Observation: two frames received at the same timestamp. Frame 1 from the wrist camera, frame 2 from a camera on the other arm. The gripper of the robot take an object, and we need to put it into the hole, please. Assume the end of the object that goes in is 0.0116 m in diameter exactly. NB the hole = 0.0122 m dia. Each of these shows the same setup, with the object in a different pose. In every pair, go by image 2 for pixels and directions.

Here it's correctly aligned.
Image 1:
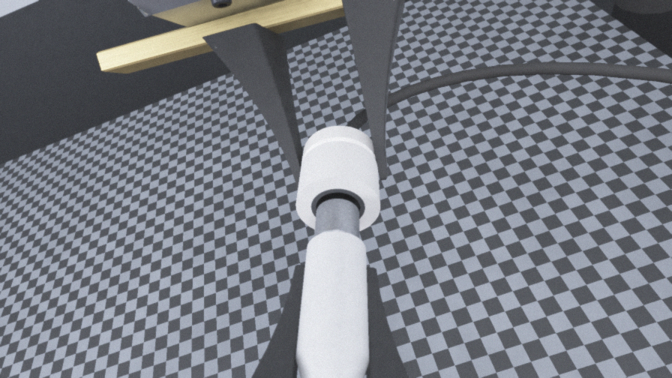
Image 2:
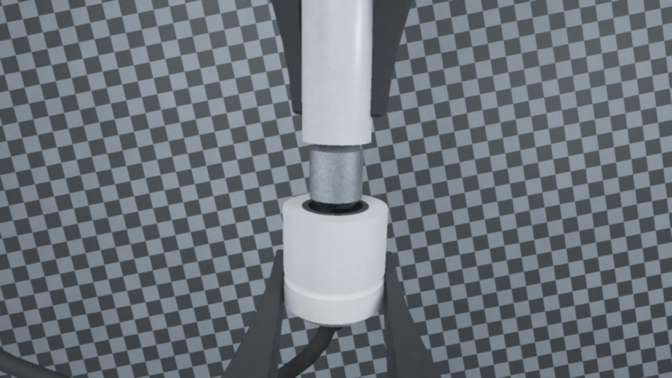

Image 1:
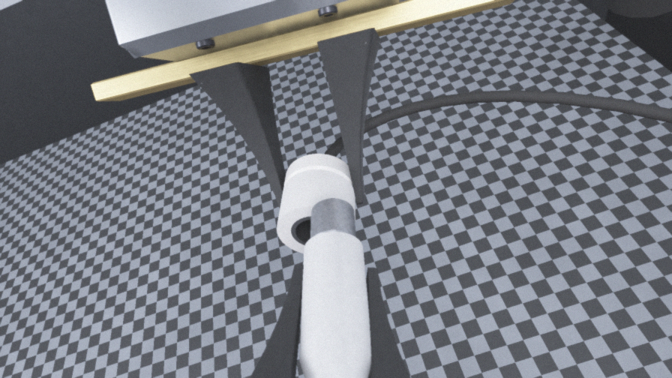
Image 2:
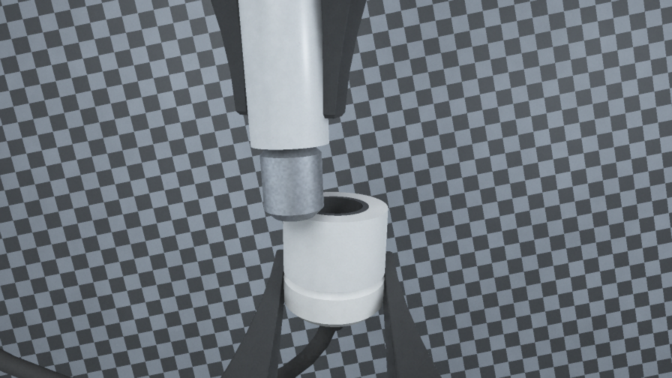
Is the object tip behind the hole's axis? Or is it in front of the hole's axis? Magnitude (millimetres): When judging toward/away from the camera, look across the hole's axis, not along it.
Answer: 9.6 mm in front

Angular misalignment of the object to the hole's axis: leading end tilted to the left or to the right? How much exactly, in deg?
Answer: 3° right

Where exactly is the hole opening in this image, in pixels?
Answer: [335, 205]

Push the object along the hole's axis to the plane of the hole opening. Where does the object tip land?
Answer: [294, 219]

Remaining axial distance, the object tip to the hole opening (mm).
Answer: 0.8 mm

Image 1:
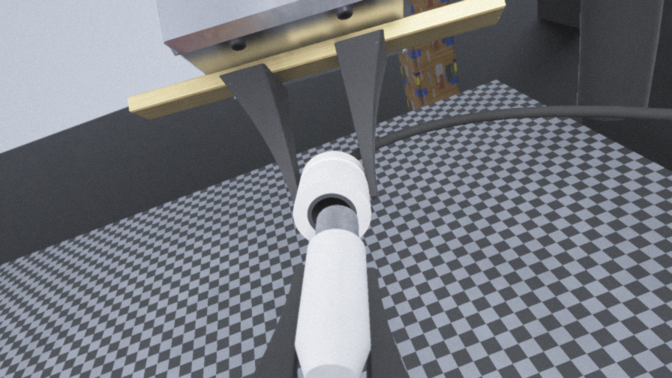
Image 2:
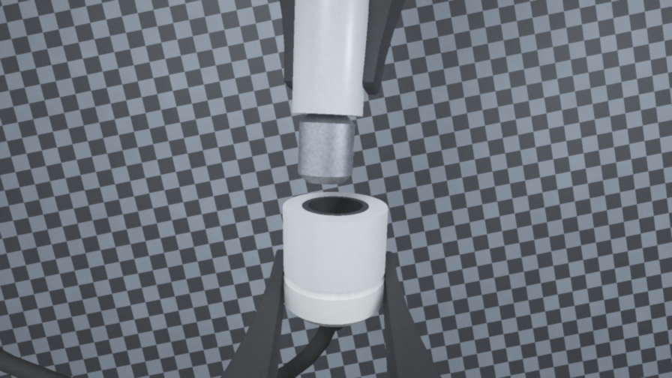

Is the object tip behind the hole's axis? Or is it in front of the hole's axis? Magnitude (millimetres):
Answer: 1.8 mm in front

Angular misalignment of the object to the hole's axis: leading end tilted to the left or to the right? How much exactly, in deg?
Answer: 2° left

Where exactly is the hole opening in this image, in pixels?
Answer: [335, 205]

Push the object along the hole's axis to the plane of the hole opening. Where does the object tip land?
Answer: [324, 207]

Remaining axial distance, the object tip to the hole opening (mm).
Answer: 5.8 mm
